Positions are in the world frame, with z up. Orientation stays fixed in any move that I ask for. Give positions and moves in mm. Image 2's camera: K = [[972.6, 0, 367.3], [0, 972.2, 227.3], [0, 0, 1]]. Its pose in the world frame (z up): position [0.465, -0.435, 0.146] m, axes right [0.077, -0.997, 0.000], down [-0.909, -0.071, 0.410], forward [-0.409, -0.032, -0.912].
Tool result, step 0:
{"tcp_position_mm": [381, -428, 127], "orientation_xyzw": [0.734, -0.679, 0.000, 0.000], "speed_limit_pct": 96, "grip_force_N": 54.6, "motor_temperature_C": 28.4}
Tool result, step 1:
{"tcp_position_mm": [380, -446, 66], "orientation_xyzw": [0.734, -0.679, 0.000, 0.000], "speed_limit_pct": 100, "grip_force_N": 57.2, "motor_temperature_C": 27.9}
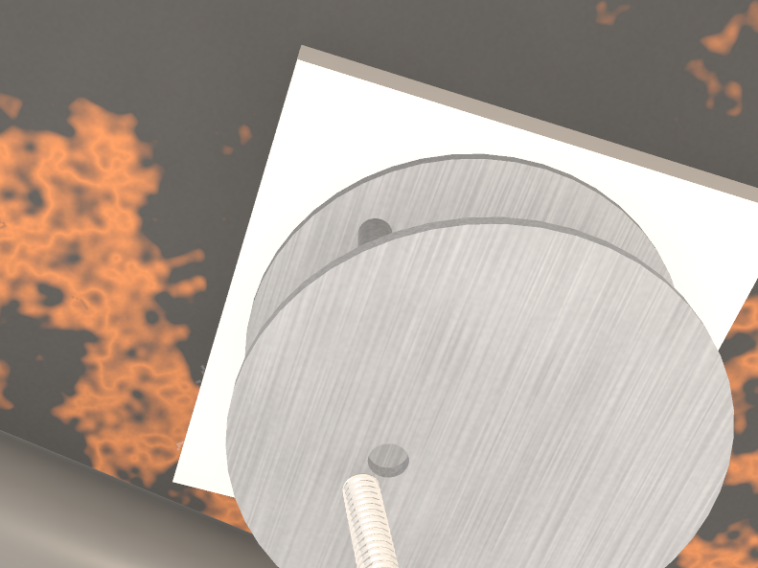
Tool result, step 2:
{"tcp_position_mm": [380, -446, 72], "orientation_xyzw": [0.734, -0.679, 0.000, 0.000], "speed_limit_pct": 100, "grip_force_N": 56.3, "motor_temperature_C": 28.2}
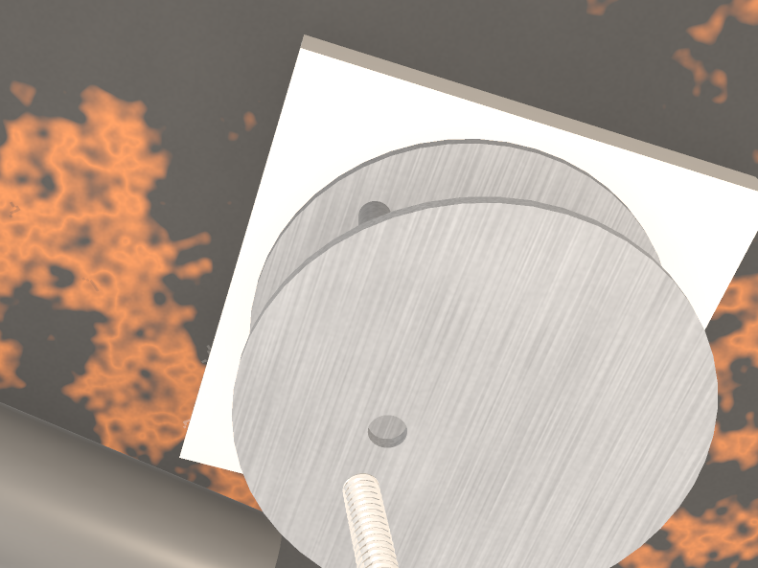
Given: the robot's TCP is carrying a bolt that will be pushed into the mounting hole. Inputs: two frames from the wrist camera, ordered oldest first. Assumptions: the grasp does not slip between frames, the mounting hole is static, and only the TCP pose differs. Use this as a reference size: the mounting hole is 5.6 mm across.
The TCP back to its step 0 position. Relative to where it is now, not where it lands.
[1, 18, 55]
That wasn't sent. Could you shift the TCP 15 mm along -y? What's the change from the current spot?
[0, -15, 0]
